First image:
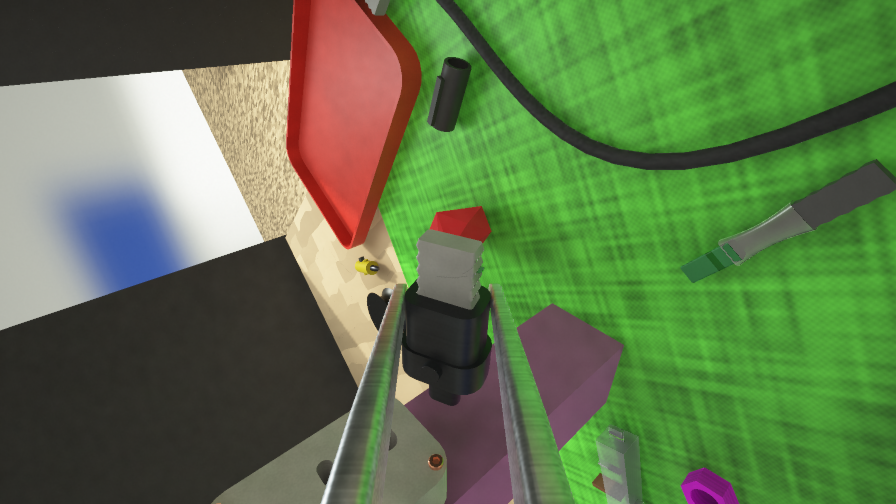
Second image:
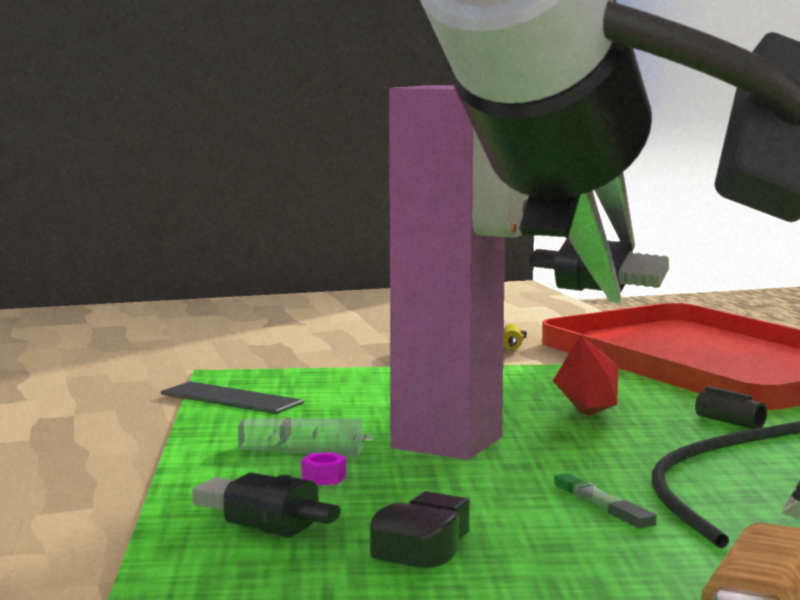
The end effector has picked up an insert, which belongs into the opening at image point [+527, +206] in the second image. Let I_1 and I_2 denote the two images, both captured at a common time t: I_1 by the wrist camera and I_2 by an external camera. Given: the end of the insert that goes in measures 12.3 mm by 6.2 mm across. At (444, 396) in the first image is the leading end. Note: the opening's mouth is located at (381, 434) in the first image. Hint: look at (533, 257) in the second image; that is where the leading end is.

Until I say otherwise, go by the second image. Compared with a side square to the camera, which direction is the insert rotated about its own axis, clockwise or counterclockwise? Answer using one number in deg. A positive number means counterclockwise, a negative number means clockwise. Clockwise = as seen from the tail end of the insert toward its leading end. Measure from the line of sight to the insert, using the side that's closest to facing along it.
35
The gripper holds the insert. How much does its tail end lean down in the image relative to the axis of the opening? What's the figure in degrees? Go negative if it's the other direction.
2
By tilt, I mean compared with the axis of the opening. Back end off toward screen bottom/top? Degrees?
Toward screen bottom, 2°
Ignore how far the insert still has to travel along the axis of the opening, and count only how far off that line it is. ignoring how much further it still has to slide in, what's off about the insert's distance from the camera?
it's too close
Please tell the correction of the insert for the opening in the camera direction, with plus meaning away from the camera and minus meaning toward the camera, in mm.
+2.4 mm
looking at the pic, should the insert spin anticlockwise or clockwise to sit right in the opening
clockwise
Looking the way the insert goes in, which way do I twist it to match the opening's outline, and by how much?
Clockwise, 25°
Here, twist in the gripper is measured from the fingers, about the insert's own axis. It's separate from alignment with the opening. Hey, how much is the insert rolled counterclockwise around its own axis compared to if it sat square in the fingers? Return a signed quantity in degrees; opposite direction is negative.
-24
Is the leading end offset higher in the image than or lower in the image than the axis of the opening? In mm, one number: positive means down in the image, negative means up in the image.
25.2
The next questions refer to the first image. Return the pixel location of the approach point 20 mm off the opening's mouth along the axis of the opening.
(376, 397)
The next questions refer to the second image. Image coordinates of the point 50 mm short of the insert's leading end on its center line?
(630, 268)
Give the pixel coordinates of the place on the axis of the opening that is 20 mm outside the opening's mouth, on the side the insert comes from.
(565, 209)
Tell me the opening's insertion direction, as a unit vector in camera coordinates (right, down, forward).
[-0.90, -0.08, 0.44]
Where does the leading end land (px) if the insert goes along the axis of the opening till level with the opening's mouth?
(522, 256)
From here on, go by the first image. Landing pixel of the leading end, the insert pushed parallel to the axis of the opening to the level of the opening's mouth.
(444, 407)
